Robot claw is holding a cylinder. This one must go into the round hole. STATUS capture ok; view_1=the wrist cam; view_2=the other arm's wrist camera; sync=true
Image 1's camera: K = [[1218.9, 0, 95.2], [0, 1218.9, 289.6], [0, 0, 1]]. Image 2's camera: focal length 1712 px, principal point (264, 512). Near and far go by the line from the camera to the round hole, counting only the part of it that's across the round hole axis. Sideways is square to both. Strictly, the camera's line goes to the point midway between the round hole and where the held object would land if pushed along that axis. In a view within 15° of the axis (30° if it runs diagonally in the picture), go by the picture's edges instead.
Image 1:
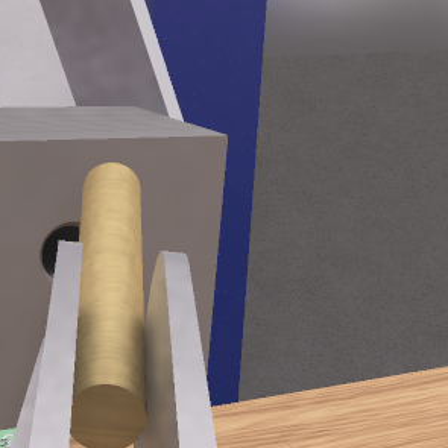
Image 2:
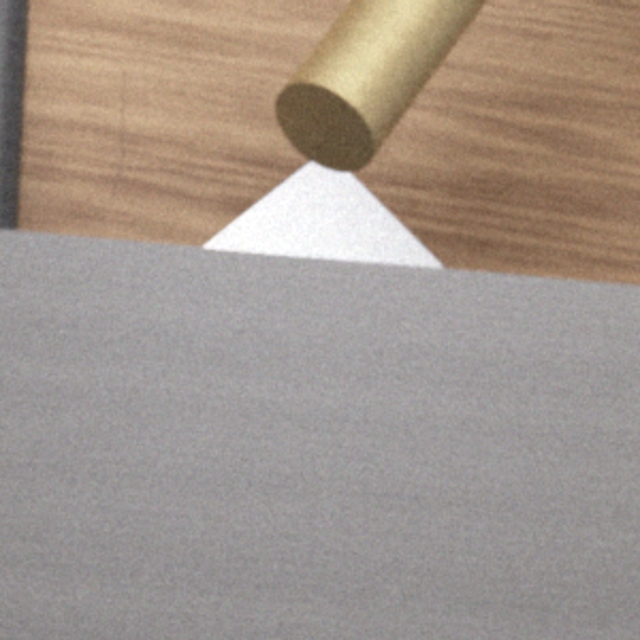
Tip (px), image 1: (111, 189)
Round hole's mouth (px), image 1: (70, 254)
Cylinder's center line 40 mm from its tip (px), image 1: (107, 363)
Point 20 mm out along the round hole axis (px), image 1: (144, 298)
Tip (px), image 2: (324, 128)
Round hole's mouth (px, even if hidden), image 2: (299, 353)
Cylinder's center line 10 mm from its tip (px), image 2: (401, 26)
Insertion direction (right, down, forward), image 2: [-0.07, 0.96, -0.27]
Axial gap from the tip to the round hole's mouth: 10.4 mm
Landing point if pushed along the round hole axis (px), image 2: (313, 287)
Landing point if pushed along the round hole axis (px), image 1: (74, 172)
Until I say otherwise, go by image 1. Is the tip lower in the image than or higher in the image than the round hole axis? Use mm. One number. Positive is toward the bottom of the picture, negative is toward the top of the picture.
-9.6
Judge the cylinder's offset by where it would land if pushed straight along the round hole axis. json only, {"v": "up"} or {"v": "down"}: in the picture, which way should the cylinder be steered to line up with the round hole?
{"v": "down"}
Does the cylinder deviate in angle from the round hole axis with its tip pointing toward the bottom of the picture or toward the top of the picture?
Up
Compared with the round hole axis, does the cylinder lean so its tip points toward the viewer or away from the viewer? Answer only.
Away
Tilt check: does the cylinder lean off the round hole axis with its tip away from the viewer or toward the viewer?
Away
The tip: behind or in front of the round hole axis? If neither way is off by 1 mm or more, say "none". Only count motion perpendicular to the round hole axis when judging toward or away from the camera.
In front
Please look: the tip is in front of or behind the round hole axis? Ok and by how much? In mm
In front, 5.0 mm
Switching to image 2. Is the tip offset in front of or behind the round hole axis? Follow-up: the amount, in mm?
In front, 10.8 mm
